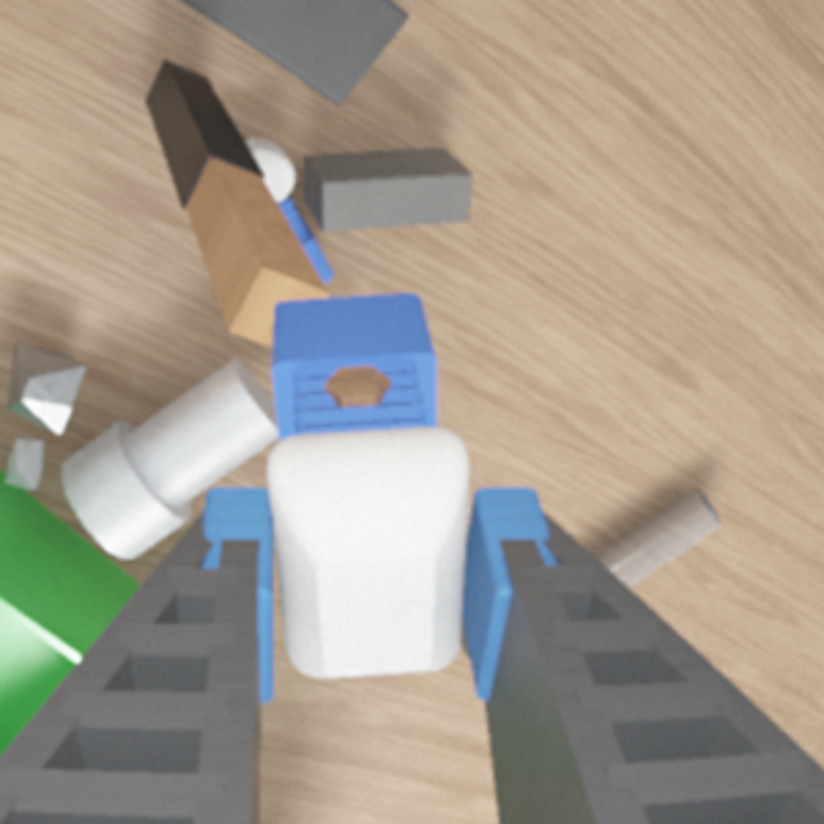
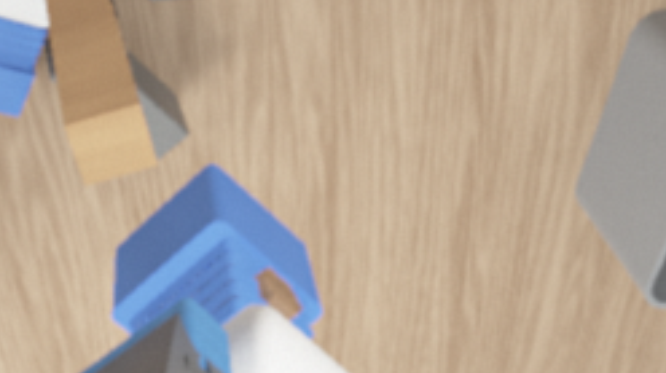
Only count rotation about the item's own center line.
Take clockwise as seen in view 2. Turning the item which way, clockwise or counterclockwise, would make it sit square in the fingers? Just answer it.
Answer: Clockwise
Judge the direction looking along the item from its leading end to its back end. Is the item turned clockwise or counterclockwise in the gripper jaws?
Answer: Clockwise
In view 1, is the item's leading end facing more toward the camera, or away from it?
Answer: Away
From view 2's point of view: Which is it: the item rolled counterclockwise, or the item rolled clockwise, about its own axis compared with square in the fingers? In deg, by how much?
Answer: Counterclockwise, 5°
